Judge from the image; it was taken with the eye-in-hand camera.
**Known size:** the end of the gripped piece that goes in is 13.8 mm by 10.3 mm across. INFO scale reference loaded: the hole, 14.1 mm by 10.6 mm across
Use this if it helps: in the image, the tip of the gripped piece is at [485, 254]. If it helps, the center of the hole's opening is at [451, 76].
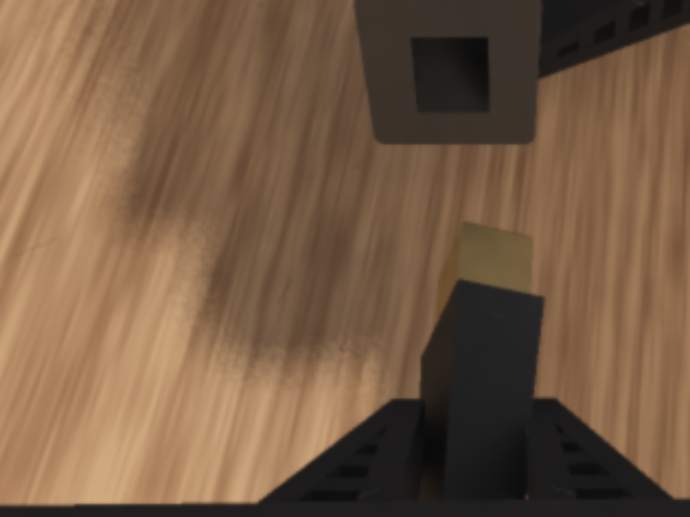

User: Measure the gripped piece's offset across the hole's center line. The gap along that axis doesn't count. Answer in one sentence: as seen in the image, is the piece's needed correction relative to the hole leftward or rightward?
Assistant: Its needed correction is leftward.
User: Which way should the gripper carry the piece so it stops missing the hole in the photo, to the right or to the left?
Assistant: It should carry it to the left.
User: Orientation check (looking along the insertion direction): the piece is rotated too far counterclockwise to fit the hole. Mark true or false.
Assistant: False
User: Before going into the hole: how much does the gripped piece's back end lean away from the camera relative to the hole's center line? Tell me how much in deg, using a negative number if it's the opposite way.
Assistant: 1
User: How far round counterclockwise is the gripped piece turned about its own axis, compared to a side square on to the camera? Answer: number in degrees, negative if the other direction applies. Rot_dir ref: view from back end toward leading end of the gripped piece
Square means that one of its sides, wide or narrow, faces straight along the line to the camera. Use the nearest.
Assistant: -13
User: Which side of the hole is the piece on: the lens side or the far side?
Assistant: the far side
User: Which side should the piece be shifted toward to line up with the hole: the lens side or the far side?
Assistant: the lens side
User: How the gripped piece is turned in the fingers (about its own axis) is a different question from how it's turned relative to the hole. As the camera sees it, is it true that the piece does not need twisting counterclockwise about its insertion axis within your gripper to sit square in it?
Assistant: No
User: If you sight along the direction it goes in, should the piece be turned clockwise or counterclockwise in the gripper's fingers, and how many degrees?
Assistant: Counterclockwise, 16 degrees
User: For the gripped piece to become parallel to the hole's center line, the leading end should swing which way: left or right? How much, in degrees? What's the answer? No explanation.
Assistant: left, 4 degrees
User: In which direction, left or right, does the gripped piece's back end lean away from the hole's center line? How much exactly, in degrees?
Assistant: left, 4 degrees
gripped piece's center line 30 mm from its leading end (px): [470, 444]
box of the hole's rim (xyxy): [410, 37, 489, 112]
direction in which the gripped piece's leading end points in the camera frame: [0.05, -0.87, 0.49]
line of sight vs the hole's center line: 44 degrees
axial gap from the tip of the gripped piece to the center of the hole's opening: 20 mm
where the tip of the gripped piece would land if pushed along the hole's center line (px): [484, 148]
